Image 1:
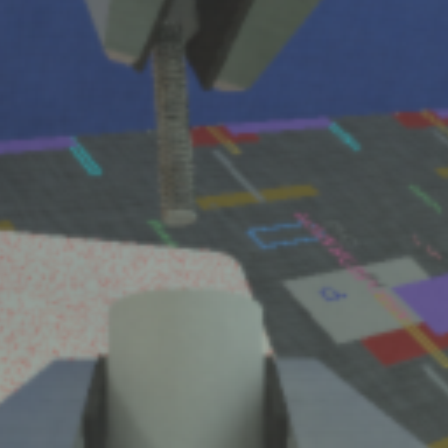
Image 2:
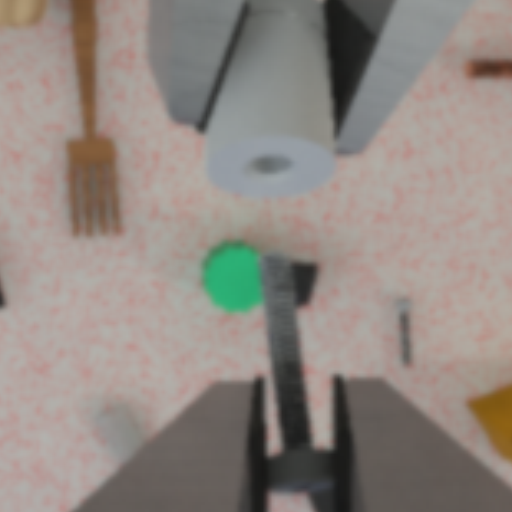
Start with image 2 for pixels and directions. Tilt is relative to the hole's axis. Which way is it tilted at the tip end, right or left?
left
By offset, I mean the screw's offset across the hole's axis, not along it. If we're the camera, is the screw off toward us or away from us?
away from us
